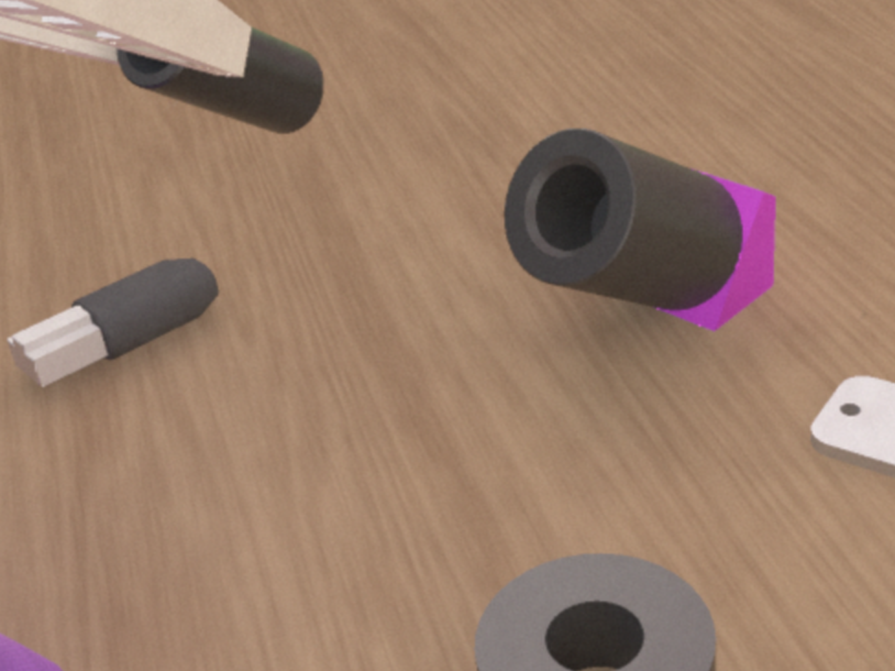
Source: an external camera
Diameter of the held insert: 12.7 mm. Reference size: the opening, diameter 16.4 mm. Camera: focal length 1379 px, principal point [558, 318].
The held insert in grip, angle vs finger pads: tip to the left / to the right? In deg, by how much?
0°

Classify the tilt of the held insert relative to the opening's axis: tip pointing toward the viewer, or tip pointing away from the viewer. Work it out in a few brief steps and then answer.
If it were straight, the held insert would be seen about 48° from end-on
It's seen about 39° from end-on
Its rear end leans 48 - 39 = 9° toward the viewer, so its tip points away from the viewer
Answer: away

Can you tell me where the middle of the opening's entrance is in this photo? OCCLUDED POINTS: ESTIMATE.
[566, 206]

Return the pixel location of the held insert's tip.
[287, 90]

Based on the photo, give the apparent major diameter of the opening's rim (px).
88

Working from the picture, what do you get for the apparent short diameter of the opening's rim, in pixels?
71

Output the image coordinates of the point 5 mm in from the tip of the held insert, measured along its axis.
[265, 82]

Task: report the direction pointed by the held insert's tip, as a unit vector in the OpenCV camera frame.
[0.43, 0.08, 0.90]

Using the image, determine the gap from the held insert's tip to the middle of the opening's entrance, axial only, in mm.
71.8

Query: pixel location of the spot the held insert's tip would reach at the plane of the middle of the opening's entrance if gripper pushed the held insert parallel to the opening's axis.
[569, 183]

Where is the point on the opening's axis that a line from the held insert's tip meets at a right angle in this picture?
[283, 119]
